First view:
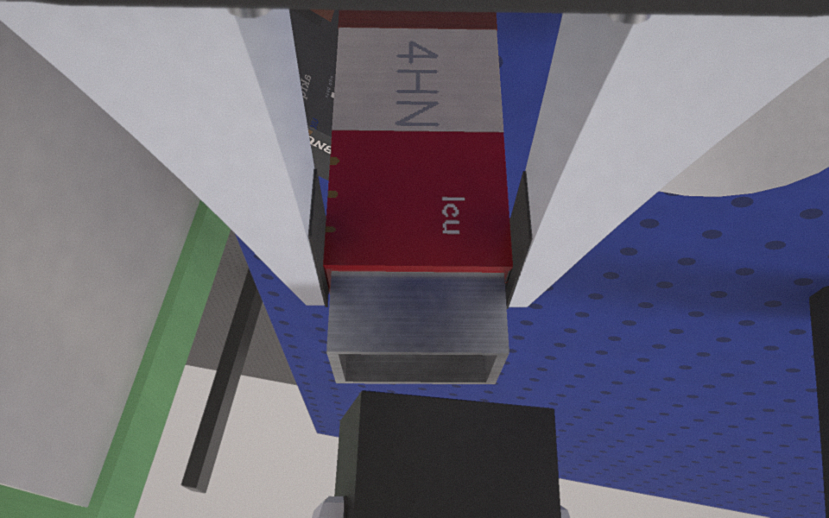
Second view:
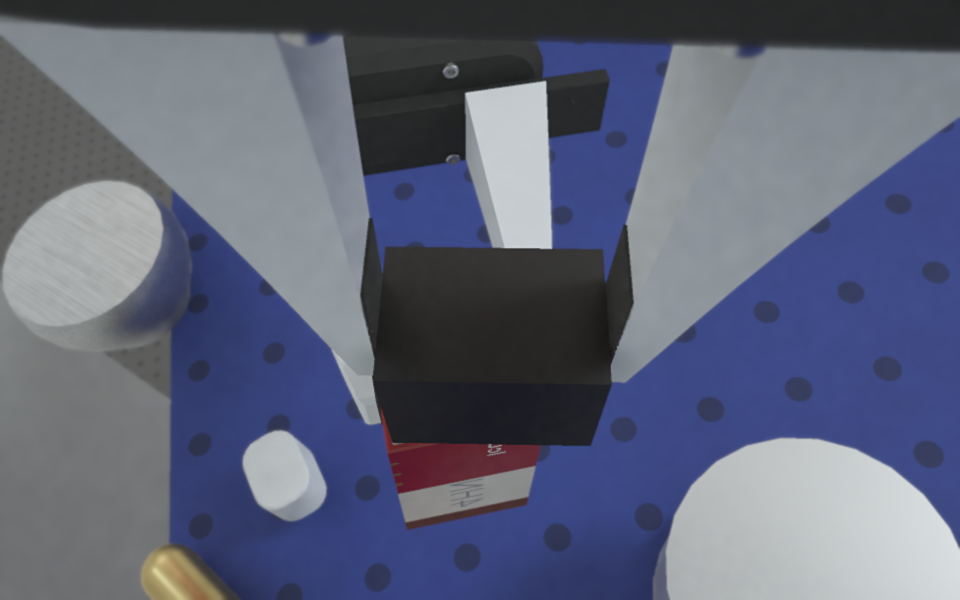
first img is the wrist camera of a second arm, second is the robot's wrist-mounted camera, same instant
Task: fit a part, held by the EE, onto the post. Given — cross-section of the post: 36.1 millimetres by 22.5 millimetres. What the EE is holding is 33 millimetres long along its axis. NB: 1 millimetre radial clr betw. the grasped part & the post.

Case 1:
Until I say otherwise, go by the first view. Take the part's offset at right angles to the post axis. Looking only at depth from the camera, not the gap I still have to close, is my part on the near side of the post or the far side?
It's on the far side.

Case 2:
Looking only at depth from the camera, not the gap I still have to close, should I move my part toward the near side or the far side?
Toward the near side.

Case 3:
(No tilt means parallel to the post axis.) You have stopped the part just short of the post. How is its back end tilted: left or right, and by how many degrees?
Left, 2°

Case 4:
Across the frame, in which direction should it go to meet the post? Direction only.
left

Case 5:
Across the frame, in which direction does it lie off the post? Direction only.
right
